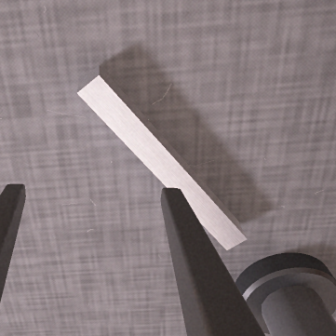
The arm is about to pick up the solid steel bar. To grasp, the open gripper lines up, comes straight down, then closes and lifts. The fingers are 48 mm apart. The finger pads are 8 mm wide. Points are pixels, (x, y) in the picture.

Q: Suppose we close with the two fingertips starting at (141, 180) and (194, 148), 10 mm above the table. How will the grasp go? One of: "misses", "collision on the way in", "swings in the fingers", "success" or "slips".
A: success
